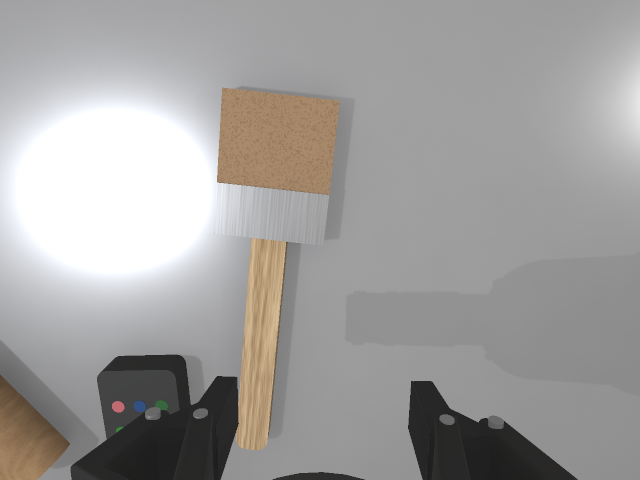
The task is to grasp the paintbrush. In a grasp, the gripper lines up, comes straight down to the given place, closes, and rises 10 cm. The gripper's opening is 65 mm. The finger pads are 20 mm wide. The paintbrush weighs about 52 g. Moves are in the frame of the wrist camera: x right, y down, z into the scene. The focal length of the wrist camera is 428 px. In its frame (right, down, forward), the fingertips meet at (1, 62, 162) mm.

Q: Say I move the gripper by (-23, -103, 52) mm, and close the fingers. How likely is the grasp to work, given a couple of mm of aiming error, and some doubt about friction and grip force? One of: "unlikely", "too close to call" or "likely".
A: likely
